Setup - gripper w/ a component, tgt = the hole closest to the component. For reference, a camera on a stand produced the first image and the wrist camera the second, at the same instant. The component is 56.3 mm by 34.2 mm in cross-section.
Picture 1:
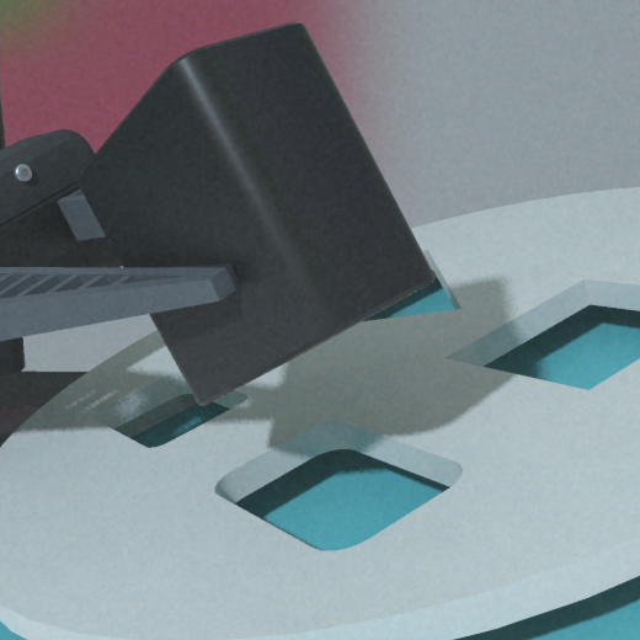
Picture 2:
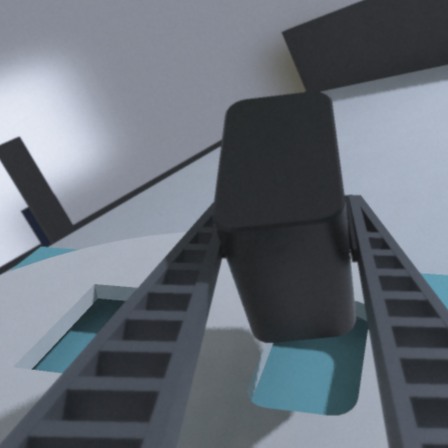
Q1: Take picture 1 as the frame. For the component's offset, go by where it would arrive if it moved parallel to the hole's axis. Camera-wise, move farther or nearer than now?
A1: Farther
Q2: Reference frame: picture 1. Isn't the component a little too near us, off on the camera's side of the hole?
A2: Yes
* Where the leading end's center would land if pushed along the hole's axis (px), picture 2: [305, 338]
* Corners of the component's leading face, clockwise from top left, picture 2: [258, 215], [340, 206], [355, 334], [253, 343]
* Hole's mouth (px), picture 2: [314, 346]
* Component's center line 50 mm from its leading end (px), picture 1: [196, 129]
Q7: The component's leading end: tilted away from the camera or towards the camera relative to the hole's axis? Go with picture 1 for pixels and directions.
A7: Towards
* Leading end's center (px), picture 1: [312, 347]
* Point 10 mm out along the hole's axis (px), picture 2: [313, 324]
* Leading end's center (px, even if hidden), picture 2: [301, 268]
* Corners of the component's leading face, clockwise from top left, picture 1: [194, 411], [328, 336], [444, 275], [300, 355]
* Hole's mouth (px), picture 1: [331, 478]
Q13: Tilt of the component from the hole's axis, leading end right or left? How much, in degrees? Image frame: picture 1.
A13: Right, 9.2°
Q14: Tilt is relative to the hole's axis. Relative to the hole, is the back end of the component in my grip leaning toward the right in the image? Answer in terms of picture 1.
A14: No
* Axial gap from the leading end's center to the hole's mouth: 30.9 mm
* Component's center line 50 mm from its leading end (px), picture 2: [280, 164]
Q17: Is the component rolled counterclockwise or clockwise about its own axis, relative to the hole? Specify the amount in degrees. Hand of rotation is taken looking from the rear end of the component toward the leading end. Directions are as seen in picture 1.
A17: Counterclockwise, 12.2°
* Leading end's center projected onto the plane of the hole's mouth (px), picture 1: [355, 474]
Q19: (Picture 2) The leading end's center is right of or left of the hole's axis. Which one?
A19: Left
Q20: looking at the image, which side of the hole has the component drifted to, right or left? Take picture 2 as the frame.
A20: left
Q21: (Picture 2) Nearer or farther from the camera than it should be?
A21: farther
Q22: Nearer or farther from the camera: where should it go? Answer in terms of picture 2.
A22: nearer
